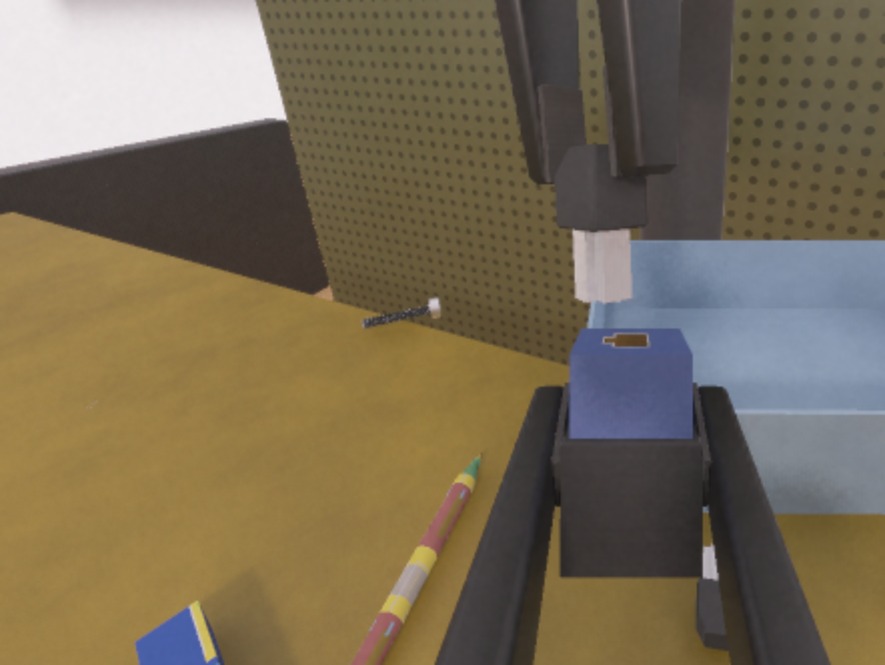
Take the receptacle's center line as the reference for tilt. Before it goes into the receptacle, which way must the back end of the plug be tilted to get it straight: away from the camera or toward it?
The back end must be tilted 5° away from the camera.
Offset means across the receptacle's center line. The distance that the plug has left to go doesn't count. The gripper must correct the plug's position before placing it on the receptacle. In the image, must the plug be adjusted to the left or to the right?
To the right
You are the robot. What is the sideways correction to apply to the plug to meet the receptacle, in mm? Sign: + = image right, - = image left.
+5.8 mm
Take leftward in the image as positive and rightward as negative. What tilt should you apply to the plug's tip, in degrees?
2°
